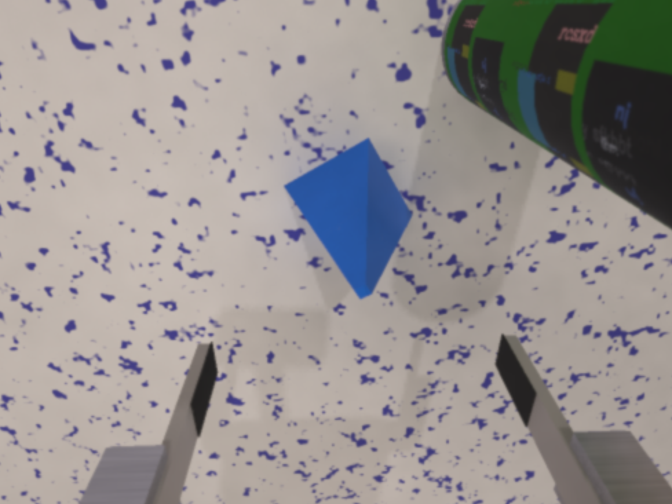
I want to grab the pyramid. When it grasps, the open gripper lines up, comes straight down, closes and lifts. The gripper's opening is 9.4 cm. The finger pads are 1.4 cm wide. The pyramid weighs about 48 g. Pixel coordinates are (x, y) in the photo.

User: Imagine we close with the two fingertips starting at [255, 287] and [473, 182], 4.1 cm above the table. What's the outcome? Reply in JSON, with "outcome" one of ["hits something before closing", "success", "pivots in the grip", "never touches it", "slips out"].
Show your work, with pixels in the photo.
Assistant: Way in: clear.
The fingers overlap it by 3.0 cm from their tips.
Width at the pads: 2.1 cm
Once gripped, the pads press on it about 15° from head-on.
Weight: about 48 g
Center of mass: [352, 219], 0.2 cm horizontally from the middle of where it's gripped
The pads can hold that.
Answer: {"outcome": "success"}
